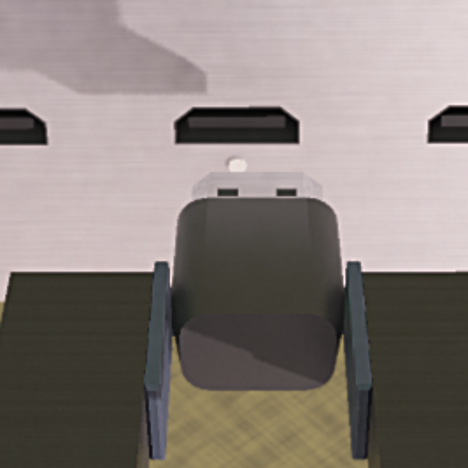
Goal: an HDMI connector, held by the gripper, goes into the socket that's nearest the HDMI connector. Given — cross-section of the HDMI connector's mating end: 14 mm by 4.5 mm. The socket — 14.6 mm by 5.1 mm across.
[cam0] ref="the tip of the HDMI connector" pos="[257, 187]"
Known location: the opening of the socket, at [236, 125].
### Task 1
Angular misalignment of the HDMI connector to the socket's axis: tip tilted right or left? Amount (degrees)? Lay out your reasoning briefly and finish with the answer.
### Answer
Tip at [257, 187]
20 mm back along its center line: [257, 303]
If it were straight, that would be at [257, 303]
The difference has a component of 0.0 px right
At about 10.48 px/mm, that's 0.0 / 10.48 = 0.0 mm
Its rear end leans asin(0.0 / 20) = 0° that way
Answer: 0°
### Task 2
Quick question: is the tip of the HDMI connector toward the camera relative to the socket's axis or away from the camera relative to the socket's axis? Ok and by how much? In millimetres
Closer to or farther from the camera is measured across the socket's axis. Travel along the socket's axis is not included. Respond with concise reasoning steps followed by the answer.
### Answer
Tip at [257, 187], socket at [236, 125]
Gap along the axis ≈ 11.4 mm
Pushed straight in, it lands at [257, 133]
Its miss has a component of 7.8 px away from the camera
Scale that way ≈ 7.43 px/mm
Offset = 7.8 / 7.43 = 1.0 mm
Answer: away, 1.0 mm
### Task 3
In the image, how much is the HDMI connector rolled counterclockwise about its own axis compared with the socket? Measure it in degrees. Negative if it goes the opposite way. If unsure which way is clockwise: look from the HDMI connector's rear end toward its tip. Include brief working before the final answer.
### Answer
Across its tip, its midline runs from [192, 188] to [321, 187]
Matched to the socket, that would run from [192, 188] to [321, 187]
So it's rolled about 0°
Answer: 0
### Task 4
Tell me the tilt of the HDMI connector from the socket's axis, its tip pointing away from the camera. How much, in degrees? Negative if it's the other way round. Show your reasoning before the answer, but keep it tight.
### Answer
Tip at [257, 187]
20 mm back along its center line: [257, 303]
If it were straight, that would be at [257, 303]
The difference has a component of 0.2 px away from the camera
At about 8.4 px/mm, that's 0.2 / 8.4 = 0.0 mm
Its rear end leans asin(0.0 / 20) = 0° that way
Answer: 0
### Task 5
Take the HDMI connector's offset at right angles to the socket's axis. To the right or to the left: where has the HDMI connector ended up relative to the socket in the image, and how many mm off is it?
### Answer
To the right, 2.3 mm
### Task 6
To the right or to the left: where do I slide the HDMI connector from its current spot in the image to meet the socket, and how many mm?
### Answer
To the left, 2.3 mm
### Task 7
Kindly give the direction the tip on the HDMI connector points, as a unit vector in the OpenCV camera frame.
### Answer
[0.01, -0.46, 0.89]
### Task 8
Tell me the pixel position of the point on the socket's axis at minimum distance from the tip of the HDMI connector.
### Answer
[235, 179]
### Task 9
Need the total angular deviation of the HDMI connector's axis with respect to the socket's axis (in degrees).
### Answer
0°
